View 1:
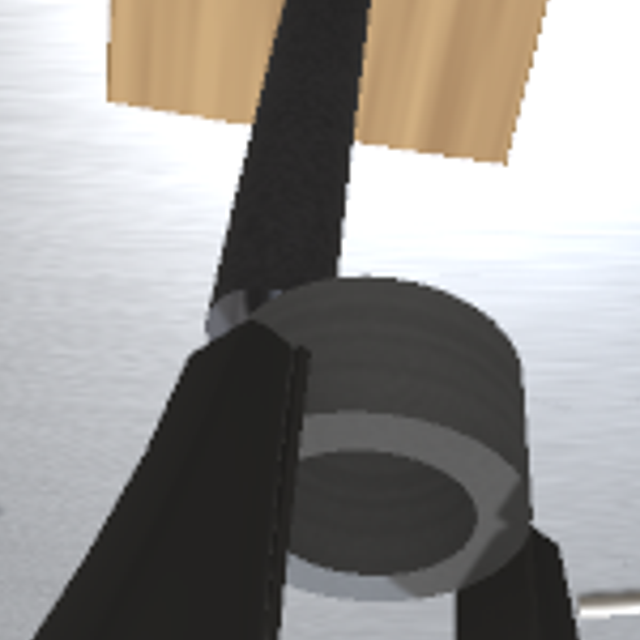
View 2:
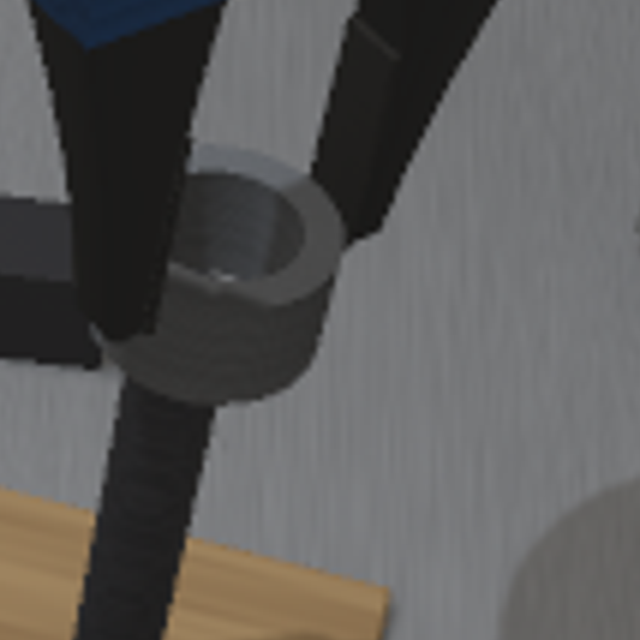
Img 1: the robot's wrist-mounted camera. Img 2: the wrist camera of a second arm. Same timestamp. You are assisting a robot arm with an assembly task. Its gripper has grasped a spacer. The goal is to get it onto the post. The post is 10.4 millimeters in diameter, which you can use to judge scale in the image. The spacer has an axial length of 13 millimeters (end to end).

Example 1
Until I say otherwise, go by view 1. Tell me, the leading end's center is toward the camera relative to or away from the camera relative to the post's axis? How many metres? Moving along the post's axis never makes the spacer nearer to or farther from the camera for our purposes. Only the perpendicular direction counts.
toward, 0.0022 m
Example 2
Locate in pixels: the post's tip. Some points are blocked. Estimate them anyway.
[267, 334]
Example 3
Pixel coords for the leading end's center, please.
[374, 381]
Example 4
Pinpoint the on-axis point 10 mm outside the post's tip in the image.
[253, 427]
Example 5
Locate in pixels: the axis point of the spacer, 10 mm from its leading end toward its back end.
[368, 483]
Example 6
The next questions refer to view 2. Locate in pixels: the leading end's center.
[203, 323]
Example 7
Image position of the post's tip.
[189, 302]
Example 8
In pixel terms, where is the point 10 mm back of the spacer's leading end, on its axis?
[220, 248]
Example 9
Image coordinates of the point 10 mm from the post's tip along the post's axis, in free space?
[204, 229]
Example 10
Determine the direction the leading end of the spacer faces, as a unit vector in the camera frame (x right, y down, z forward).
[-0.09, 0.62, 0.78]
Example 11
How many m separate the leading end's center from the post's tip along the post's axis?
0.0058 m
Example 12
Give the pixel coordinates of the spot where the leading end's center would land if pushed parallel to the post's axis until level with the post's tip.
[194, 365]
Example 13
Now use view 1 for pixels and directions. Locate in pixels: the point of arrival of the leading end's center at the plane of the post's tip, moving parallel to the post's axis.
[377, 329]
